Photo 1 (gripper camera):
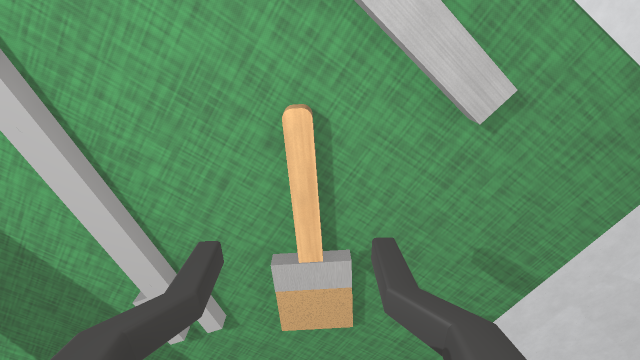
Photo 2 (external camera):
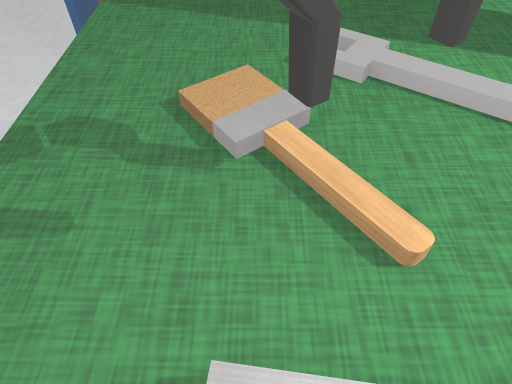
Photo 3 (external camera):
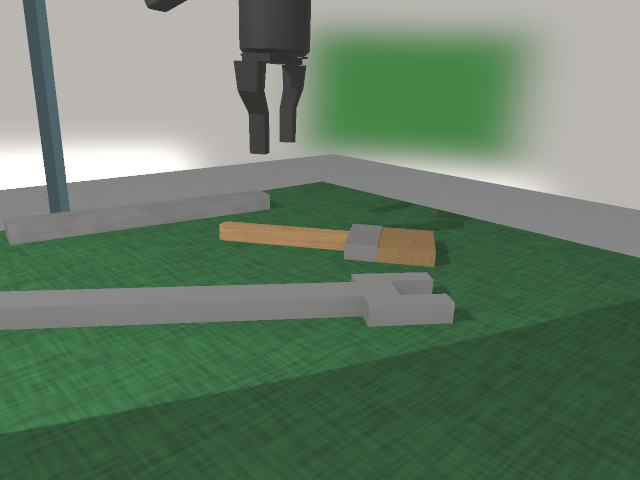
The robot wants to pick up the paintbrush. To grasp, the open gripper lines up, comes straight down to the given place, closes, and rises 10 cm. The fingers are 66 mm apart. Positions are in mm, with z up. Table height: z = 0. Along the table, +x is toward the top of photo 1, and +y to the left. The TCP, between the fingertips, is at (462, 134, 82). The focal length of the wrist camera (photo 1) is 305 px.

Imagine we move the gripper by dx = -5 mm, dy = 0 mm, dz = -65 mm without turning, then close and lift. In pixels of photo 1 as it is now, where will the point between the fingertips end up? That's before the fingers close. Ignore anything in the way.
(302, 193)

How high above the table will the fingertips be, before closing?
17 mm

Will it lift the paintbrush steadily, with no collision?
No

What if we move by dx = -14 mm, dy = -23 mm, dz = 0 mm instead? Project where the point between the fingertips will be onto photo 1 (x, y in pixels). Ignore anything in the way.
(348, 275)

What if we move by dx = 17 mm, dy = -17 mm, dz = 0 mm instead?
(337, 219)

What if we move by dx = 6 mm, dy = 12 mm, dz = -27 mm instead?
(275, 208)

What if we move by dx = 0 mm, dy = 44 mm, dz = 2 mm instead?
(196, 254)

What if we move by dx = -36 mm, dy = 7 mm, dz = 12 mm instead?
(283, 330)

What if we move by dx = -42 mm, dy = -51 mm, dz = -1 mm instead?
(401, 315)

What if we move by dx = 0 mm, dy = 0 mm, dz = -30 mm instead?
(300, 215)

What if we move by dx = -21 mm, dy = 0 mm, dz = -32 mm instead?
(301, 245)
